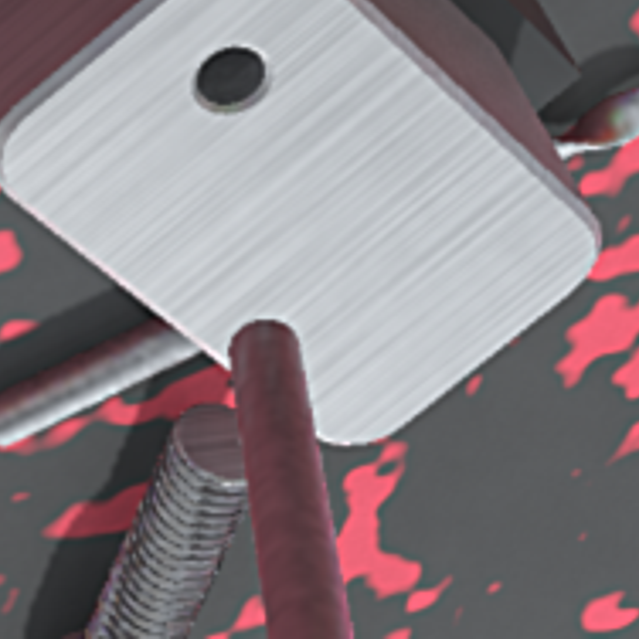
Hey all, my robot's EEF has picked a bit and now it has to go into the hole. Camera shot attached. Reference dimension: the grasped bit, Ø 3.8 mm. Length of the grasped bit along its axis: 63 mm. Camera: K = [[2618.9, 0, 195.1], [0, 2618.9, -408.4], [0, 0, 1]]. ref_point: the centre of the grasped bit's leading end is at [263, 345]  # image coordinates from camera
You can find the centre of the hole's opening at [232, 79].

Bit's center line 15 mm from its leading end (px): [294, 535]
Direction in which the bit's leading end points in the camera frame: [-0.07, -0.32, 0.95]
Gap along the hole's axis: 20.4 mm
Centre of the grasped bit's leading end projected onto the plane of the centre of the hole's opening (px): [172, 105]
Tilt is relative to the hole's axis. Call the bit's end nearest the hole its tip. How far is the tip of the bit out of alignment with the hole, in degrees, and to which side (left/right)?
6.7 degrees, right
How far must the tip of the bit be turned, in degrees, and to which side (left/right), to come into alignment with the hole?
6.7 degrees, left
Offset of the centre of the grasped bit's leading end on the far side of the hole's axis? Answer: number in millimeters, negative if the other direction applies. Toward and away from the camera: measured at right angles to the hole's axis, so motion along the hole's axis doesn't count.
0.1
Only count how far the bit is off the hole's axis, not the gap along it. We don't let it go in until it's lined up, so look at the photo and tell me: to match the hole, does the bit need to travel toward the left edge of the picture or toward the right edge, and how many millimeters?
Toward the right edge, 3.8 mm
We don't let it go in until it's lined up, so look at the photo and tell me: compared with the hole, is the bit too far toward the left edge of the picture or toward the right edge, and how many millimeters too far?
Toward the left edge, 3.8 mm
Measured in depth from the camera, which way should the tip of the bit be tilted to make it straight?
Toward the camera
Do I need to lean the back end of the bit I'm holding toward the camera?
No.
